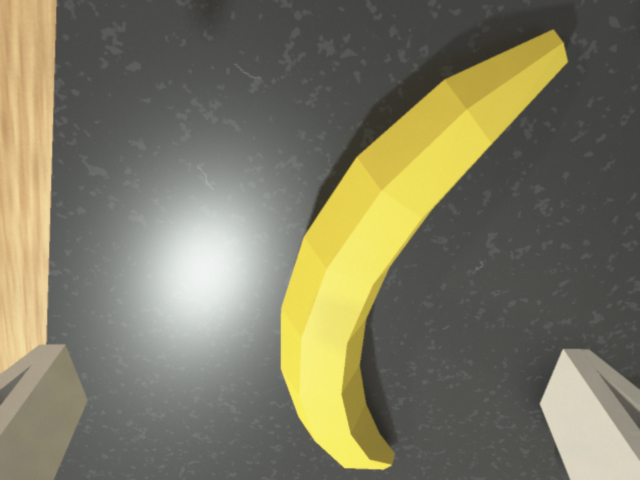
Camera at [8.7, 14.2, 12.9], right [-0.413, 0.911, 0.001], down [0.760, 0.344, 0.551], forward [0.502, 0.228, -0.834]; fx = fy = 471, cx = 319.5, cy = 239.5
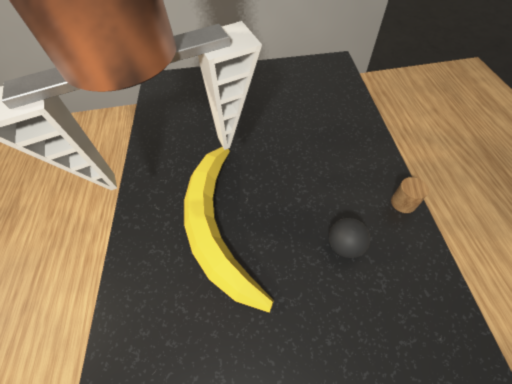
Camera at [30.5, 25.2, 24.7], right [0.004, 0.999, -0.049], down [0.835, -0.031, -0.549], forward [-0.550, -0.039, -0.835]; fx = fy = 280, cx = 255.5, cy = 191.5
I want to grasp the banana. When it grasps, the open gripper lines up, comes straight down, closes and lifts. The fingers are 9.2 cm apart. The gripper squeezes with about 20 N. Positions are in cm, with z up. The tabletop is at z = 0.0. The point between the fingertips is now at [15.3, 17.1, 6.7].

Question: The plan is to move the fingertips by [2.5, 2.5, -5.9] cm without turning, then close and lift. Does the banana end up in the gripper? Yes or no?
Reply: Yes
